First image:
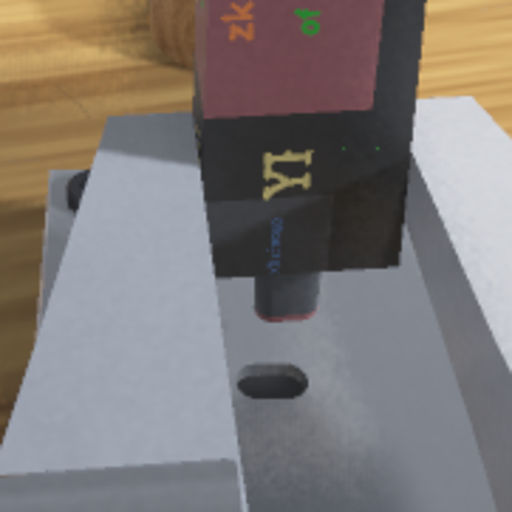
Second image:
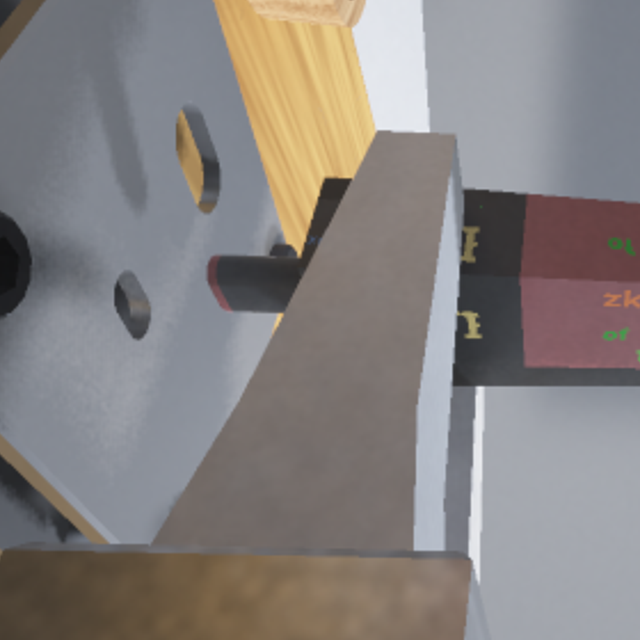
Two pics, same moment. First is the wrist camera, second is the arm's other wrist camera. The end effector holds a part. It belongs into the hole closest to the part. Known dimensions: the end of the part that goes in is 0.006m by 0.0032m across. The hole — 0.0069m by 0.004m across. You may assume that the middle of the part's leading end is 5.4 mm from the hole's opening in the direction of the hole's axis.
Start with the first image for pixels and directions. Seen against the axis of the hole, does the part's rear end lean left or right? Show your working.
Leading end at (285, 309)
30 mm back along its center line: (302, 42)
If it were straight, that would be at (326, 42)
The difference has a component of 23.9 px left
At about 13.21 px/mm, that's 23.9 / 13.21 = 1.8 mm
Its rear end leans asin(1.8 / 30) = 3° that way, so its leading end points right
So: left
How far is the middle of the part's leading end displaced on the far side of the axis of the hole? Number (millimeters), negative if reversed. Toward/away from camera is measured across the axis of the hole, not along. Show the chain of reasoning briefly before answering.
The first image: leading end at (285, 309), hole at (272, 381)
The second image: leading end at (219, 283), hole at (133, 305)
Let g be the gap along the axis, d the offset away from the first image's camera, and s the offset to the right in the first image
s ≈ 0.2 mm
In the first image it looks 6.7 mm out along the axis: 0.62 g + 0.78 d = 6.7
In the second image it looks 6.3 mm out along the axis: 0.9 g + 0.33 d + 0.27 s = 6.3
Solving: g = 5.3 mm, d = 4.3 mm
So: 4.3
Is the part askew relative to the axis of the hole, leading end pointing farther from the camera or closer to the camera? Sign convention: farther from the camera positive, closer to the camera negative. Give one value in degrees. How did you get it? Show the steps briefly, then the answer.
If it were straight, the part would be seen about 42° from end-on
It's seen about 42° from end-on
Its rear end leans 42 - 42 = 0°
So: 0
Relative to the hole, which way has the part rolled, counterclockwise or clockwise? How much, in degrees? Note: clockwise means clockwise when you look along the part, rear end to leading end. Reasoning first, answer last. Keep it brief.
Across its leading end, its midline runs from (254, 311) to (316, 307)
Matched to the hole, that would run from (254, 310) to (316, 307)
So it's rolled about 1° counterclockwise
So: counterclockwise, 1°
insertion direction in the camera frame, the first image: [-0.05, 0.80, 0.59]
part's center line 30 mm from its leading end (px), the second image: (563, 296)
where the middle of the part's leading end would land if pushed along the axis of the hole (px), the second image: (155, 278)
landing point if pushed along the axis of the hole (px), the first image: (279, 346)
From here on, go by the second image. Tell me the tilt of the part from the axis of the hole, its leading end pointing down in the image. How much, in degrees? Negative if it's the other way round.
2
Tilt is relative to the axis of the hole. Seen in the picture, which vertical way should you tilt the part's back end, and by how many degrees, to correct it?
Down, 2°
